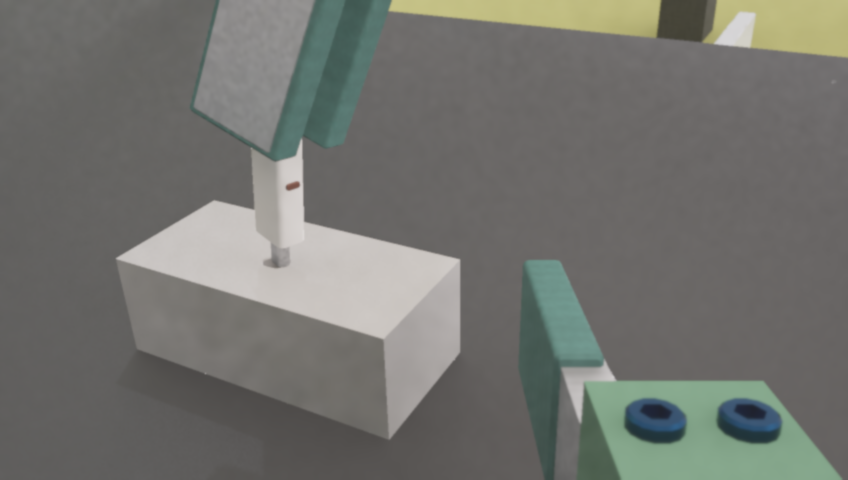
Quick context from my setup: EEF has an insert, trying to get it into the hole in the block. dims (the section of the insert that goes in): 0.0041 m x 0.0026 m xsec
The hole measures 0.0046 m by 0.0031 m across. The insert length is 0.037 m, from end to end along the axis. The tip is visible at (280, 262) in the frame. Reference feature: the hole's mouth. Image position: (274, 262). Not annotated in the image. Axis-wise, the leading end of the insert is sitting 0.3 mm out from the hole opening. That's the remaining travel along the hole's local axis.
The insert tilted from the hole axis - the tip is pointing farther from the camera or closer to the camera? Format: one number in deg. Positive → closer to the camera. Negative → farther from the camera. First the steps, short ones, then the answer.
Tip at (280, 262)
20 mm back along its center line: (276, 162)
If it were straight, that would be at (268, 160)
The difference has a component of 2.8 px closer to the camera
At about 2.26 px/mm, that's 2.8 / 2.26 = 1.2 mm
Its rear end leans asin(1.2 / 20) = 3° that way, so its tip points farther from the camera
Final answer: -3

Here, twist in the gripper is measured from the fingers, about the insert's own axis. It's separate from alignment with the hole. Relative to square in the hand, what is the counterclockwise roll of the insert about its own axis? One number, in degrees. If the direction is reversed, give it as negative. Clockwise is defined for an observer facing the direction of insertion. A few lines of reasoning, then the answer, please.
Across its tip, its midline runs from (274, 264) to (286, 259)
Square in the fingers, that would run from (276, 265) to (285, 258)
So it's rolled about 18° clockwise
Final answer: -18

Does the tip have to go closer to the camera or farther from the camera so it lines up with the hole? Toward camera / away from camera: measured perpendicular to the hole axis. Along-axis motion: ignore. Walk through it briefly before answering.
Tip at (280, 262), hole at (274, 262)
Gap along the axis ≈ 0.3 mm
Pushed straight in, it lands at (281, 263)
Its miss has a component of 1.8 px closer to the camera
Scale that way ≈ 2.69 px/mm
Offset = 1.8 / 2.69 = 0.7 mm
Final answer: Farther

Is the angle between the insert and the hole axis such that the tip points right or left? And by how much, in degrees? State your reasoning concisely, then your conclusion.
Tip at (280, 262)
20 mm back along its center line: (276, 162)
If it were straight, that would be at (268, 160)
The difference has a component of 8.2 px right
At about 5.98 px/mm, that's 8.2 / 5.98 = 1.4 mm
Its rear end leans asin(1.4 / 20) = 4° that way, so its tip points left
Final answer: Left, 4 deg

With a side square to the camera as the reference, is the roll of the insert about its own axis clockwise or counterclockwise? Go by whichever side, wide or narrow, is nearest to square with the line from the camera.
Counterclockwise

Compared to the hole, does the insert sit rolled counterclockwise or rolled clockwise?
Clockwise
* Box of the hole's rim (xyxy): [262, 257, 286, 267]
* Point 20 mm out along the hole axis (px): (261, 161)
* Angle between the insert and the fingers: 17 deg
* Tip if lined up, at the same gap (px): (274, 260)
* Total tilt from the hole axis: 5 deg
